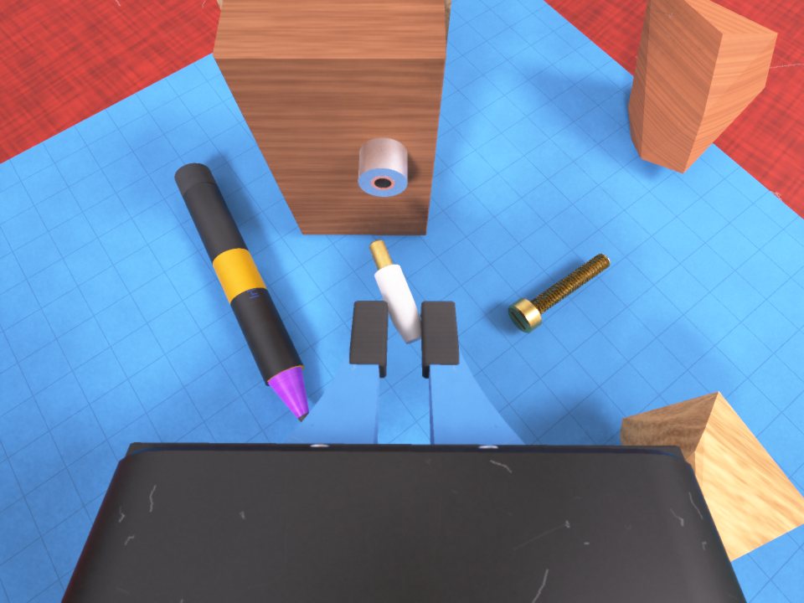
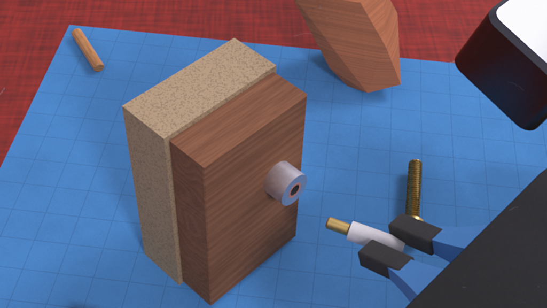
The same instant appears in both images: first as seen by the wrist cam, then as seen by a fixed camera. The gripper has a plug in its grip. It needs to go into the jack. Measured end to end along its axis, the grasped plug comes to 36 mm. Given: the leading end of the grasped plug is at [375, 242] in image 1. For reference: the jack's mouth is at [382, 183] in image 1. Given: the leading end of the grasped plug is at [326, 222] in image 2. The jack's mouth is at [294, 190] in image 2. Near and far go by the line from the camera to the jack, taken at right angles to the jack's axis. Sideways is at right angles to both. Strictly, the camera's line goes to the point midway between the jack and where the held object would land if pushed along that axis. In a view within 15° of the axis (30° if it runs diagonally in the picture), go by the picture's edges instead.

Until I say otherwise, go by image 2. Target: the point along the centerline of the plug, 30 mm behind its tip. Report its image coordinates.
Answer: [390, 245]
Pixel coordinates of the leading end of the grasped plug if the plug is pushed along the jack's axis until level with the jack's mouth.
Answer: [291, 195]
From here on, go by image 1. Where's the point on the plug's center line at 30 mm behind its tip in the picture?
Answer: [408, 324]
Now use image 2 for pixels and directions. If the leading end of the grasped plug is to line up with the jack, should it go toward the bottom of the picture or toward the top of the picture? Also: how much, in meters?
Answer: up, 0.003 m
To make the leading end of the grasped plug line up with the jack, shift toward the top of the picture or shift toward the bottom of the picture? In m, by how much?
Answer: up, 0.003 m
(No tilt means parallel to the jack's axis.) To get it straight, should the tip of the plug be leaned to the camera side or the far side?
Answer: Lean it 13° to the far side.
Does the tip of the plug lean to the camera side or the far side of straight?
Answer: It leans to the camera side, by 13°.
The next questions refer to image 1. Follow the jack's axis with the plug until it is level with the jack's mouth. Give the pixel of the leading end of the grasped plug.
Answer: [377, 186]
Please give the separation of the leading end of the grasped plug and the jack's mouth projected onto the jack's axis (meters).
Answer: 0.022 m
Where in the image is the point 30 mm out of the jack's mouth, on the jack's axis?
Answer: [380, 262]
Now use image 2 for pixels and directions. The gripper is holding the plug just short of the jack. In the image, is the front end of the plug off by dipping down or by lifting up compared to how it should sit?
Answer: down
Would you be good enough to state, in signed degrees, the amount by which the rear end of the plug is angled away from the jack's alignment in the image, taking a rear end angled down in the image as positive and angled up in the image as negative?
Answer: -17°
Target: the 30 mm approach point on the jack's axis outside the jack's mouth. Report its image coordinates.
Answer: [344, 227]
